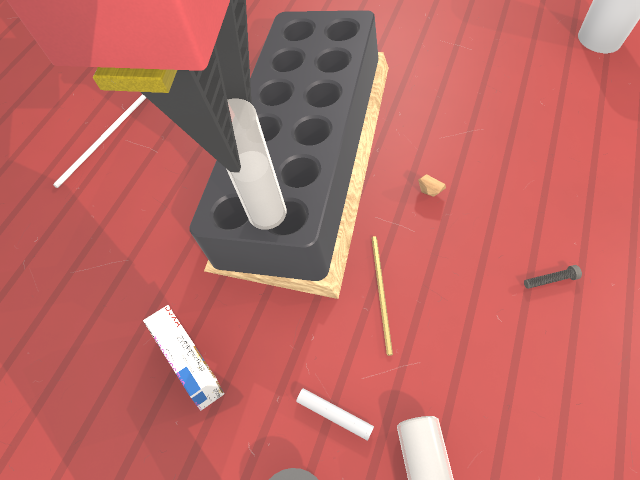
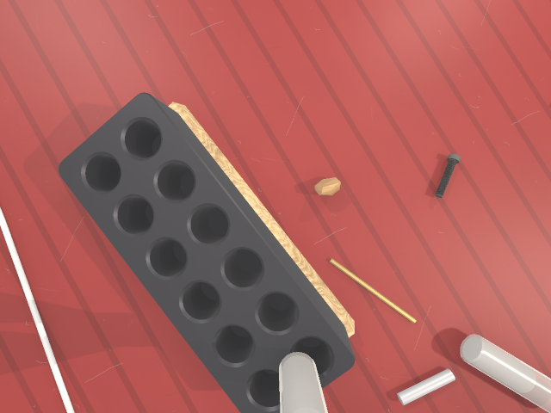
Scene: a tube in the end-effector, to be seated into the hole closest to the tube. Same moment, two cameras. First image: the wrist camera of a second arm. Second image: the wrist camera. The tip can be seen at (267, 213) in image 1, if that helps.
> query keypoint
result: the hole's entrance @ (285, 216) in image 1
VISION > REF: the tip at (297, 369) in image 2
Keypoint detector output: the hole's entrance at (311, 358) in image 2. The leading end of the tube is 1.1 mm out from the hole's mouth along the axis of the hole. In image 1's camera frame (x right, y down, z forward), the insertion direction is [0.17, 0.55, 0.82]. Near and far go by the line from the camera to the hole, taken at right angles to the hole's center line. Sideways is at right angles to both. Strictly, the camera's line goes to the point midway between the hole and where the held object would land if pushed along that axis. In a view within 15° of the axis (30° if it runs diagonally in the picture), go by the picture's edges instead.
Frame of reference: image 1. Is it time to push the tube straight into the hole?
Not yet. Tilt the tube's back end 6° further from the camera, pivoting on its tip. Shift the tube 9 mm to the right and 6 mm nearer to the camera. Then slide it straight in.
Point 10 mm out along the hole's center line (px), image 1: (281, 205)
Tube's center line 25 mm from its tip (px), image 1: (258, 189)
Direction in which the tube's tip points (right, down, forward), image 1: [0.11, 0.48, 0.87]
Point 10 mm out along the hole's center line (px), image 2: (312, 367)
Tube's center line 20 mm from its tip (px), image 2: (300, 390)
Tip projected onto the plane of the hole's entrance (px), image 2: (297, 368)
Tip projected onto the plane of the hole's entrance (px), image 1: (268, 214)
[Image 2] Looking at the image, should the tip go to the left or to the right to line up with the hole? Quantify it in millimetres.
9 mm right
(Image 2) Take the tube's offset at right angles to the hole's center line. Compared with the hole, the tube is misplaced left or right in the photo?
Left
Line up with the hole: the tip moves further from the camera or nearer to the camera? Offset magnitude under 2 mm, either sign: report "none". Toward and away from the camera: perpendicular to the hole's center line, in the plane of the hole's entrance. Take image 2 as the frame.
Nearer
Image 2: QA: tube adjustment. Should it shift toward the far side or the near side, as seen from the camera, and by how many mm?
Near side, 7 mm
